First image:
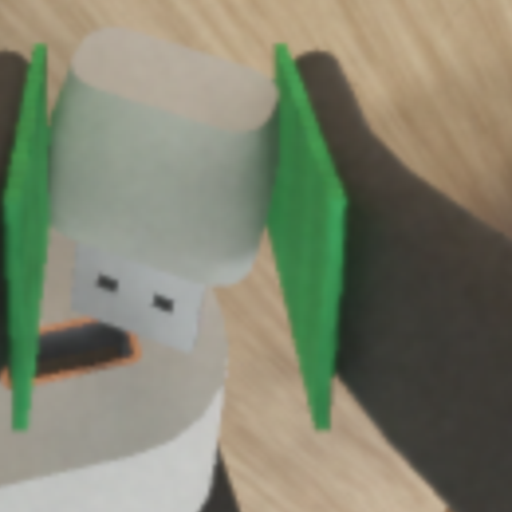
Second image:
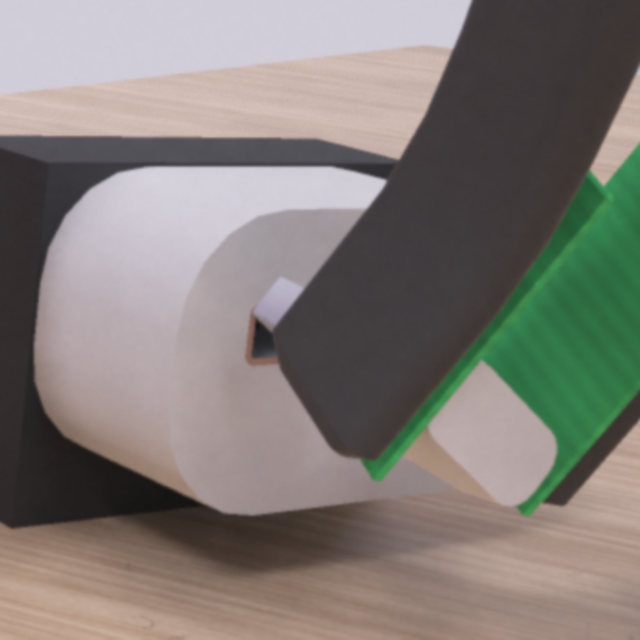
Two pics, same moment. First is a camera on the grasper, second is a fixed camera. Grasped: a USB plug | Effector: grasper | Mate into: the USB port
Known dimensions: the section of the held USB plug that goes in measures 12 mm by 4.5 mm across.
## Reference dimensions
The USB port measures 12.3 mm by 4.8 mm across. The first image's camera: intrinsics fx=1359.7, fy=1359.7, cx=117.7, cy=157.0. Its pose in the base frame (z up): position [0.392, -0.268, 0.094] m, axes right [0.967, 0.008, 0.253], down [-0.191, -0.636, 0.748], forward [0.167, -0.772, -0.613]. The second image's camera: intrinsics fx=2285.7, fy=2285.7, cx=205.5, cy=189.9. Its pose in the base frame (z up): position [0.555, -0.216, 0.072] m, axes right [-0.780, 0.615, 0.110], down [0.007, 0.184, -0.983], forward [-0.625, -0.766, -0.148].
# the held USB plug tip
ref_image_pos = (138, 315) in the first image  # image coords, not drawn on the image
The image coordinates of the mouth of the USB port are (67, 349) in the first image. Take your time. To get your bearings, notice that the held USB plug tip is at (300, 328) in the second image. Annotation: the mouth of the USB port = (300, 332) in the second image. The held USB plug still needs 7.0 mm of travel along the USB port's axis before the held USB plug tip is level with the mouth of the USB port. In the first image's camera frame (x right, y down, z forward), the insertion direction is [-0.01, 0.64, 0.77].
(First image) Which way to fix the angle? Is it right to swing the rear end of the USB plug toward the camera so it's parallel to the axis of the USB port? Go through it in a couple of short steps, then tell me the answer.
Tip at (138, 315)
20 mm back along its center line: (161, 162)
If it were straight, that would be at (142, 180)
The difference has a component of 19.0 px away from the camera
At about 9.59 px/mm, that's 19.0 / 9.59 = 2.0 mm
Its rear end leans asin(2.0 / 20) = 6° that way, so its tip points toward the camera
Final answer: yes
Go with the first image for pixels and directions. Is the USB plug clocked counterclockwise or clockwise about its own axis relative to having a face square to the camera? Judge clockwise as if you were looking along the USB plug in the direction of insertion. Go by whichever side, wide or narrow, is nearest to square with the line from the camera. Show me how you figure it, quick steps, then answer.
Across its tip, its midline runs from (78, 294) to (199, 337)
Square to the camera, that would run from (73, 305) to (202, 325)
So it's rolled about 14° clockwise
Final answer: clockwise
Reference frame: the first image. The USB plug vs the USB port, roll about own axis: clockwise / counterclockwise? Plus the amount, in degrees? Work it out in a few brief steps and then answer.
Across its tip, its midline runs from (78, 294) to (199, 337)
Matched to the USB port, that would run from (74, 325) to (199, 306)
So it's rolled about 36° clockwise
Final answer: 36° clockwise
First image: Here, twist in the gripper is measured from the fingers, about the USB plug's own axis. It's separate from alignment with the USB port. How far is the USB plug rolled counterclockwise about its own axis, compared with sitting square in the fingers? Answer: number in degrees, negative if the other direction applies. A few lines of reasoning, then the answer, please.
Across its tip, its midline runs from (78, 294) to (199, 337)
Square in the fingers, that would run from (73, 312) to (202, 319)
So it's rolled about 21° clockwise
Final answer: -21
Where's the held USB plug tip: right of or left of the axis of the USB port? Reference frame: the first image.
right
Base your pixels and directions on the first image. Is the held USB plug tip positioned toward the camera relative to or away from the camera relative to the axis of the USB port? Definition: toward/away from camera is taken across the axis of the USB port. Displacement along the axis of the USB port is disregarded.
toward
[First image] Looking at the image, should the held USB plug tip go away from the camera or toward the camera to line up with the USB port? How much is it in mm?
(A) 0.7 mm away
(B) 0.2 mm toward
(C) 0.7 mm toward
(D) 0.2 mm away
A
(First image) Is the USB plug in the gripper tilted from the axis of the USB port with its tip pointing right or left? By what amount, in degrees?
5° left
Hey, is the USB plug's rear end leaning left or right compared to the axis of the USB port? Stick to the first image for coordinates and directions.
right
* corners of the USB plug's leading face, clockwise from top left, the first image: (87, 277), (207, 320), (191, 356), (68, 311)
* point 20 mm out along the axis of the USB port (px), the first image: (62, 225)
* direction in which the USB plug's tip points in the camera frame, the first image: [-0.09, 0.71, 0.70]
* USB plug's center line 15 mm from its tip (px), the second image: (394, 380)
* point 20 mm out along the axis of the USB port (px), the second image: (440, 382)
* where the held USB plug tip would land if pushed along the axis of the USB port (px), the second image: (254, 312)
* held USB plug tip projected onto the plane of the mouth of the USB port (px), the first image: (136, 355)
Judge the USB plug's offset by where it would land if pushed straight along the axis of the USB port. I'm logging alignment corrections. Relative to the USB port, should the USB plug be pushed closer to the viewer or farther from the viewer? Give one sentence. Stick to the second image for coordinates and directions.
It should be pushed farther from the viewer.
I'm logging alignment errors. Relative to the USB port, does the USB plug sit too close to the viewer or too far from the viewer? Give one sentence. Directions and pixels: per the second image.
It sits too close to the viewer.
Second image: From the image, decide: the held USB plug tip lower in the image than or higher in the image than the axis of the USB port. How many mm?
0.3 mm higher
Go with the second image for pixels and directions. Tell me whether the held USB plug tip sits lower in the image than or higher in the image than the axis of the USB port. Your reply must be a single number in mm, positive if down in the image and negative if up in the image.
-0.3
